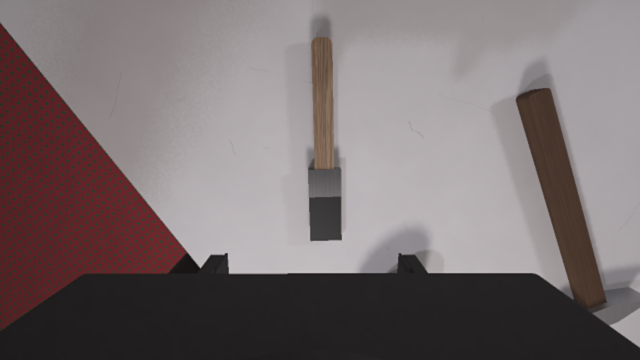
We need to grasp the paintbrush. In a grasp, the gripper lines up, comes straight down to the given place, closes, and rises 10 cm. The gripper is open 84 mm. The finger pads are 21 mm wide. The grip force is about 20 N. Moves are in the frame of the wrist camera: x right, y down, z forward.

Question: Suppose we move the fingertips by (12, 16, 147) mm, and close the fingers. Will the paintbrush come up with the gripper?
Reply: Yes.
